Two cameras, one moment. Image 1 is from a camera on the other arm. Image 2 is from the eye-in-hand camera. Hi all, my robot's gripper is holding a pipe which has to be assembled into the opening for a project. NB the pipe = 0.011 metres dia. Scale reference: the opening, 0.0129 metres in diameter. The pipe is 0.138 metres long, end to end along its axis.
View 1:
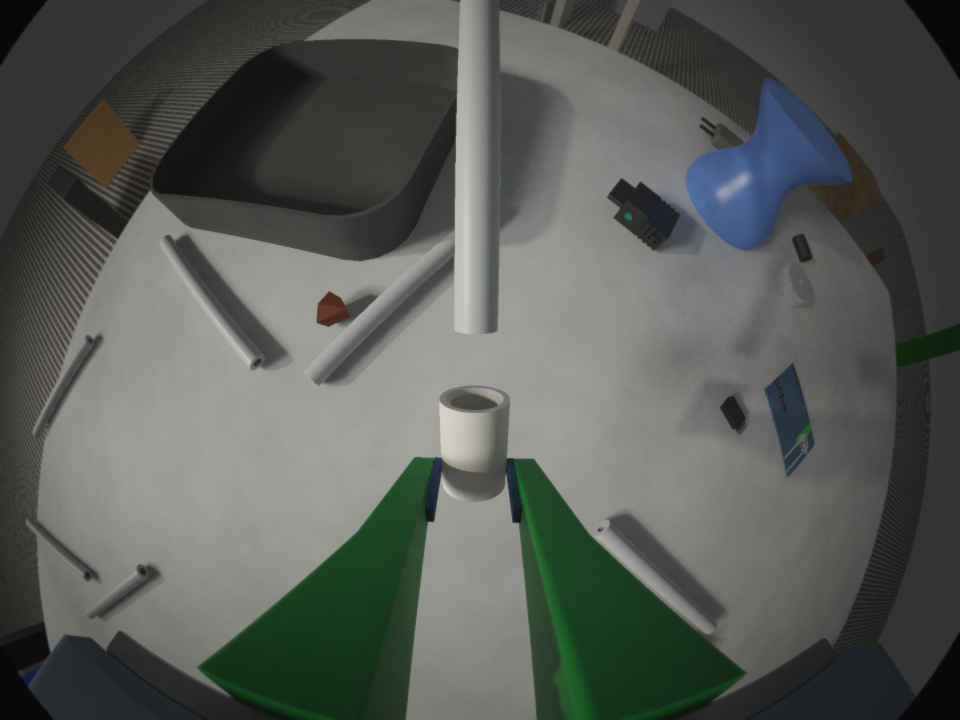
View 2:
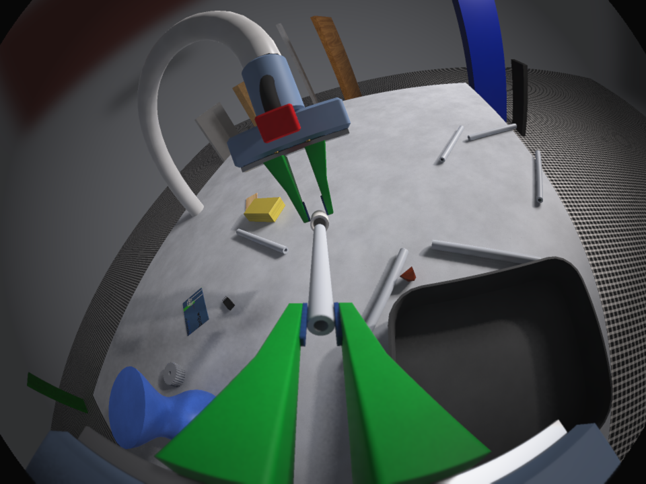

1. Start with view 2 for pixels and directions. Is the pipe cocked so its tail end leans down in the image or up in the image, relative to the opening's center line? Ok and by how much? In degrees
0.0°
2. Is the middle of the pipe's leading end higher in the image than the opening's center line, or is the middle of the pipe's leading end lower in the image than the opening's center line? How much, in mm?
Lower, 0.7 mm
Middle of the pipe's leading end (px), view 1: (476, 329)
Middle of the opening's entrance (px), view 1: (474, 398)
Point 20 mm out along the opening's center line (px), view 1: (475, 324)
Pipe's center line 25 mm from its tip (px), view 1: (477, 230)
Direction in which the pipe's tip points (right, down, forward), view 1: [-0.01, 0.96, 0.27]
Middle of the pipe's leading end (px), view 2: (319, 229)
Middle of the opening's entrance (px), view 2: (319, 224)
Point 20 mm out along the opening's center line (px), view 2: (319, 229)
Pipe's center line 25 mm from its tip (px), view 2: (319, 237)
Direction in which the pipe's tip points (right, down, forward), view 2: [-0.01, -0.31, 0.95]
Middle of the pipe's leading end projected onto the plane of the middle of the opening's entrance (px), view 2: (319, 225)
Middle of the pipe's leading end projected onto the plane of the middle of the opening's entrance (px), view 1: (475, 397)
